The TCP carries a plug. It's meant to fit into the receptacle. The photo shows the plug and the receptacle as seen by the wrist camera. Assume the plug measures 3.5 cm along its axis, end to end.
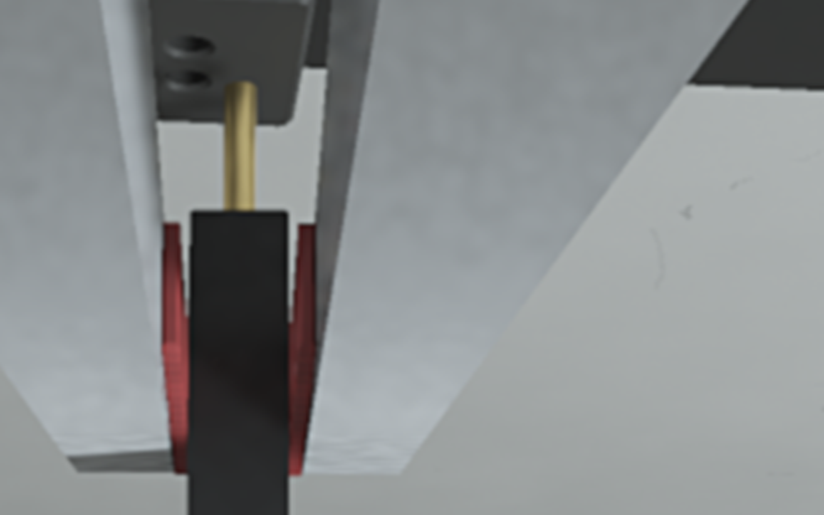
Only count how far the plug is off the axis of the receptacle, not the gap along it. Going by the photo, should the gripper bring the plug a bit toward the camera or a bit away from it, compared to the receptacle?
A bit toward the camera, 2.5 mm.
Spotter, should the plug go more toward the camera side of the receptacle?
Yes
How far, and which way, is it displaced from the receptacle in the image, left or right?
3.3 mm right
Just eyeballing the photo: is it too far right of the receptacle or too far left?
It's too far right.
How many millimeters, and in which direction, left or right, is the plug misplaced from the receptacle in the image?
3.3 mm, right
